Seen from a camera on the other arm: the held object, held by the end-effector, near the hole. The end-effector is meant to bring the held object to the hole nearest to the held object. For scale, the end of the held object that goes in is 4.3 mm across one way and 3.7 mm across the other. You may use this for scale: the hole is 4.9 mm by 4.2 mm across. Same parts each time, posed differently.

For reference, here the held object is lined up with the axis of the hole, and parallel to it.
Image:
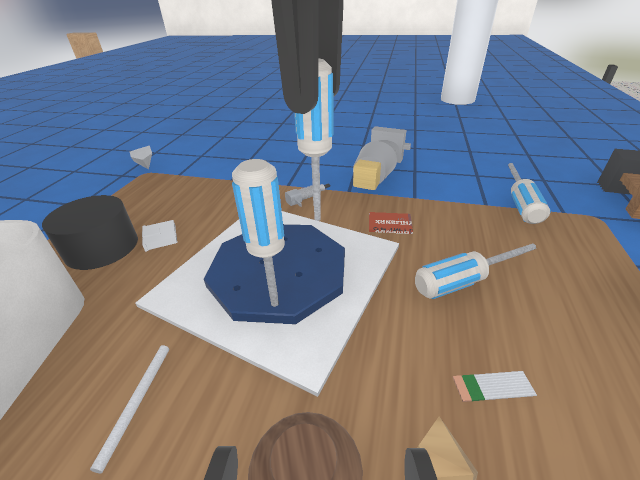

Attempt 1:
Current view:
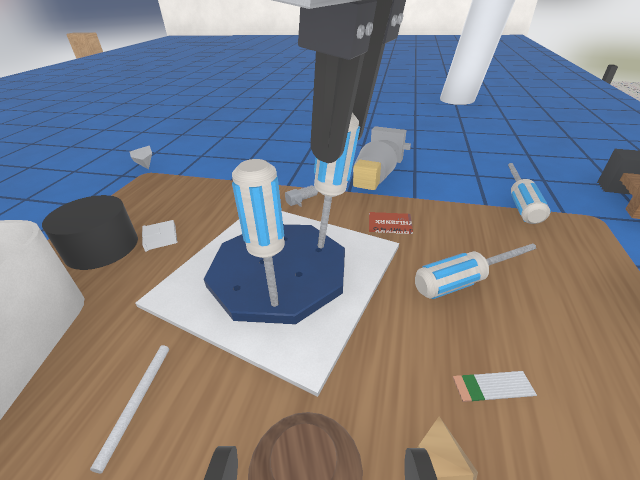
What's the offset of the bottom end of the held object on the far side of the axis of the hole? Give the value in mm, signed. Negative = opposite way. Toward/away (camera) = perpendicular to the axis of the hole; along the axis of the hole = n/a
-0.7
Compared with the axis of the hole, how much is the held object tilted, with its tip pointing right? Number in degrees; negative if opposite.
-8
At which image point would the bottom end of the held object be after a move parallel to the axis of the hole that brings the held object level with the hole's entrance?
x=320, y=250

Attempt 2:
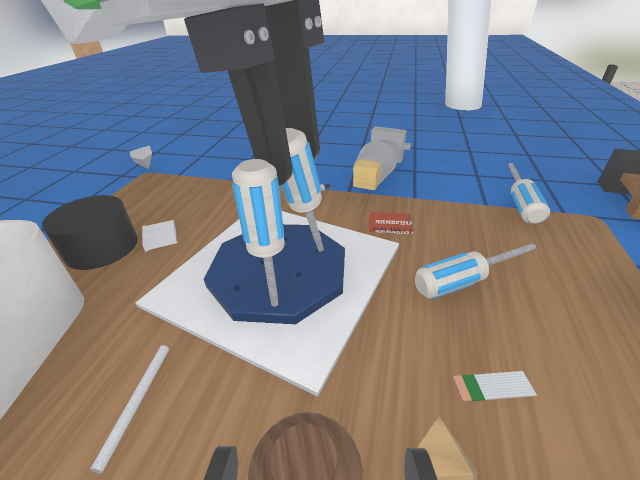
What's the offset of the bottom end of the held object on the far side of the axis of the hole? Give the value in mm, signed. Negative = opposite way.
-2.7
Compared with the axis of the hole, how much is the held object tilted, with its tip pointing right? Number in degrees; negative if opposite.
10
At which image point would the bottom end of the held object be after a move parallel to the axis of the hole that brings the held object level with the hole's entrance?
x=321, y=252

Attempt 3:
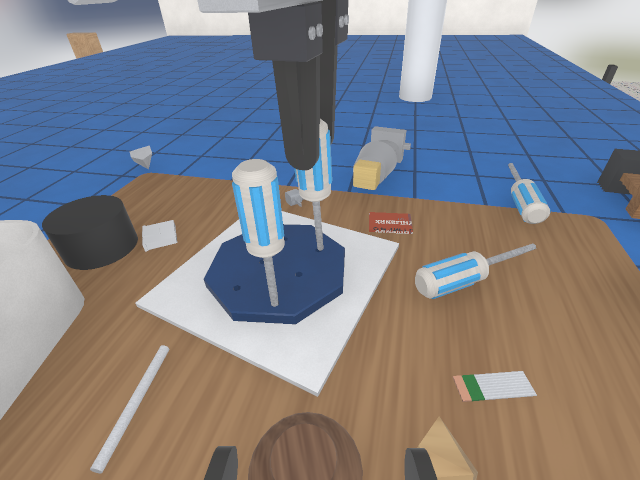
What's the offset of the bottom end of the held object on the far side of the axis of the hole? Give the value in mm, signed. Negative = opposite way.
0.9
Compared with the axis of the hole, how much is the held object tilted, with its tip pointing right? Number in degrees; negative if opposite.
2
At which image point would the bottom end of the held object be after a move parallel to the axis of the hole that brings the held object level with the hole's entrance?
x=320, y=249

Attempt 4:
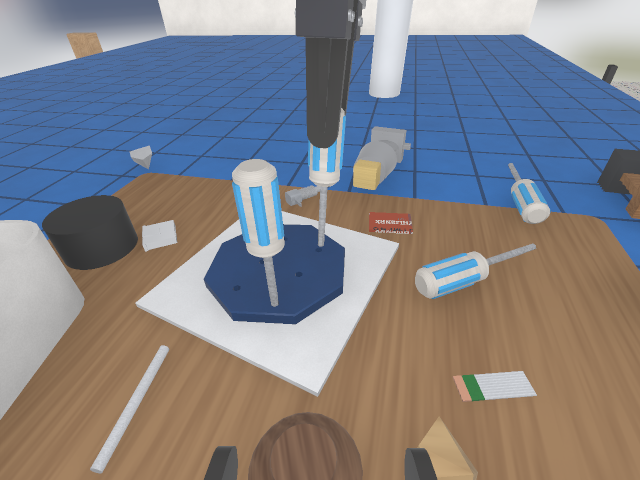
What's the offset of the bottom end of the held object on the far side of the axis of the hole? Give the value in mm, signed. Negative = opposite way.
3.2
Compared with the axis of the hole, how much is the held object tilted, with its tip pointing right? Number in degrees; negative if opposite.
-4
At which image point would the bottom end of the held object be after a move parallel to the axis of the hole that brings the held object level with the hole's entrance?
x=320, y=246

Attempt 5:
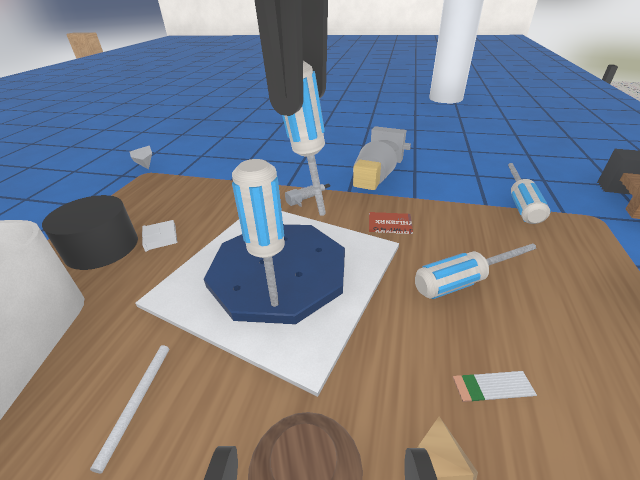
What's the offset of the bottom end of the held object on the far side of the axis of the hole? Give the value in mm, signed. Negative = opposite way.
6.5
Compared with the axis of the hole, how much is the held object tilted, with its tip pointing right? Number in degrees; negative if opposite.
8
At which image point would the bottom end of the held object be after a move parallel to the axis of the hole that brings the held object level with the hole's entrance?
x=323, y=243

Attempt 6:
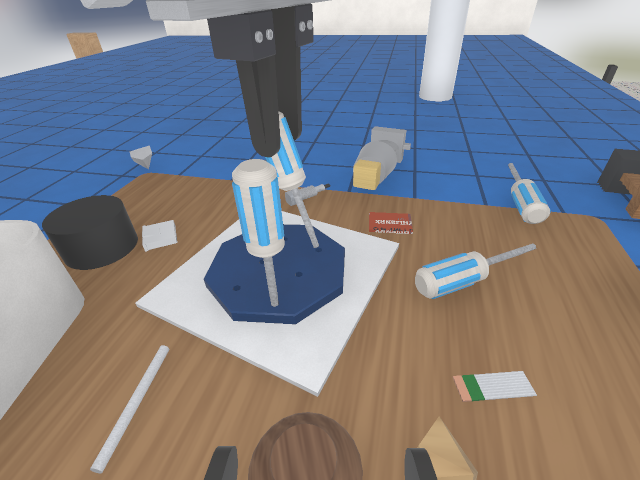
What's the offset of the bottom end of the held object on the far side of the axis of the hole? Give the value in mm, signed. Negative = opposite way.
2.7
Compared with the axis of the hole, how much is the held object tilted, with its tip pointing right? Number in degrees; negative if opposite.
17
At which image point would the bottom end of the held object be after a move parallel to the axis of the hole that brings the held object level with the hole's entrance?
x=316, y=247

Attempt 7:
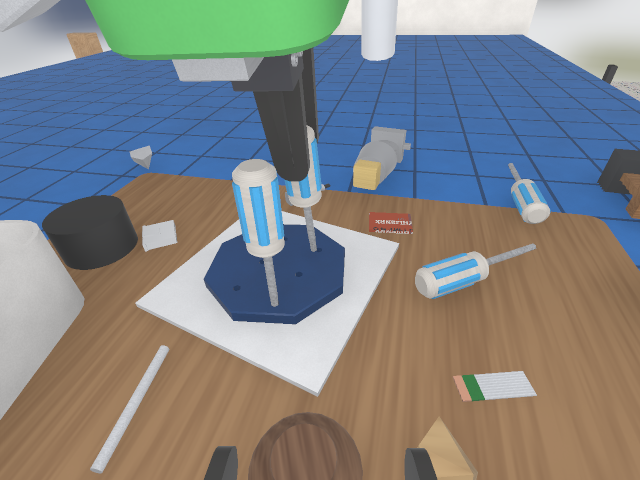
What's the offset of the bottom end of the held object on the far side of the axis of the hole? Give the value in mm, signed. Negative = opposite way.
-0.9
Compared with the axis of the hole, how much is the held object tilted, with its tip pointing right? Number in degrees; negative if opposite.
4
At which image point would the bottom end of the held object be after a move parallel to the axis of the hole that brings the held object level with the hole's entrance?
x=314, y=251
